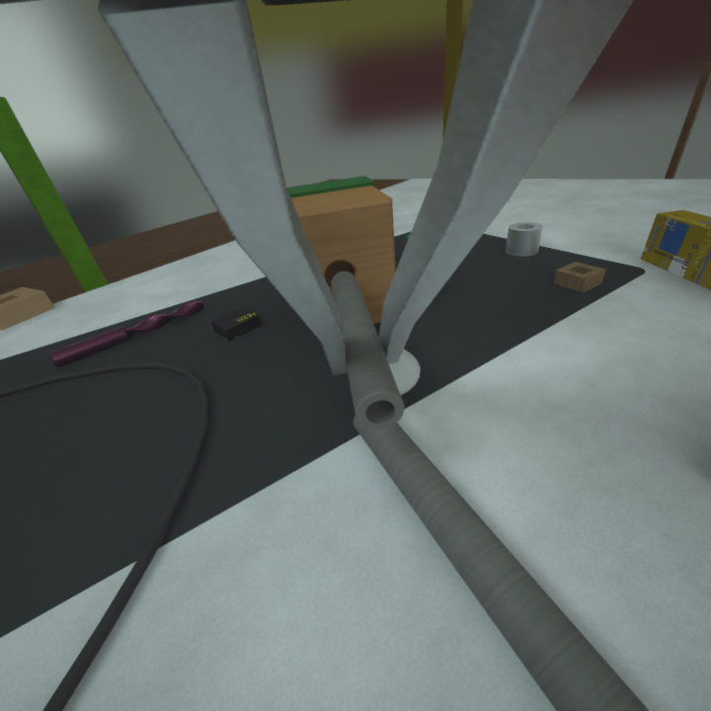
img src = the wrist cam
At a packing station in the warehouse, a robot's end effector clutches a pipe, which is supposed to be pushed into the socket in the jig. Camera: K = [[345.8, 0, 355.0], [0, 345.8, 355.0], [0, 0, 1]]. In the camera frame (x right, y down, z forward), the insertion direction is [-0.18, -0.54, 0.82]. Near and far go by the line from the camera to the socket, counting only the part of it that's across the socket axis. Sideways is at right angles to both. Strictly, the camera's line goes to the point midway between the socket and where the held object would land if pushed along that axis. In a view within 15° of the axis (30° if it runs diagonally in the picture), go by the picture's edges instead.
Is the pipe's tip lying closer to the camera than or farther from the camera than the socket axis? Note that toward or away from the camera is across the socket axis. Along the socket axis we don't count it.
Farther
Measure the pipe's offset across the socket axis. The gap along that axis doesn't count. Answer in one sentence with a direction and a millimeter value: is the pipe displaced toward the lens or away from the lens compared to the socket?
It is displaced 2.9 mm away from the lens.
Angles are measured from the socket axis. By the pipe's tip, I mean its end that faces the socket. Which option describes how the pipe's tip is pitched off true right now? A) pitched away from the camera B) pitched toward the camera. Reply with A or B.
A
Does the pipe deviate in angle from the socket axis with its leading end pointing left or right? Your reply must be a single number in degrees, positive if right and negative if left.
+2.3
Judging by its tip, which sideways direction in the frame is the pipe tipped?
Right
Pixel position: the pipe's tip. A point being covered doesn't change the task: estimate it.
(344, 284)
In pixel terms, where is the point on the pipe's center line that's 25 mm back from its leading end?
(348, 301)
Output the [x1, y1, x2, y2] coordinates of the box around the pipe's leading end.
[331, 271, 356, 296]
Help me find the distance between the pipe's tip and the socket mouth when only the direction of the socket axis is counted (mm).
4.4
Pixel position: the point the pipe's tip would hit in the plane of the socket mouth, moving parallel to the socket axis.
(342, 281)
